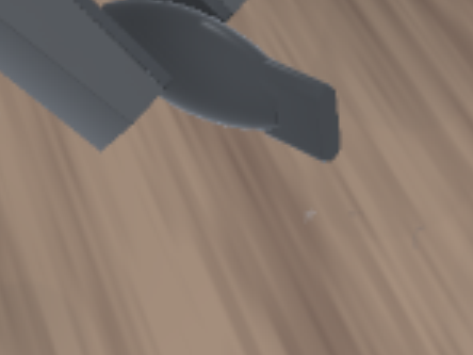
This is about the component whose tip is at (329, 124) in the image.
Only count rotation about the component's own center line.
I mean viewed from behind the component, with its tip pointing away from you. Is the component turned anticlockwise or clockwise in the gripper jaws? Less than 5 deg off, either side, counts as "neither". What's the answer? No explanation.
Anticlockwise
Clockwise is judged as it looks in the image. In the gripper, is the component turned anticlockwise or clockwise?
Clockwise
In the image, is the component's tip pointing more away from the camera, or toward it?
Toward
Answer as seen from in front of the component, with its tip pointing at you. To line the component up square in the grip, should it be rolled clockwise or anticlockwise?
Anticlockwise
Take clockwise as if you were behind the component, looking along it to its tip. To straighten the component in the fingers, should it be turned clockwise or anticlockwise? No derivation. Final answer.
Clockwise
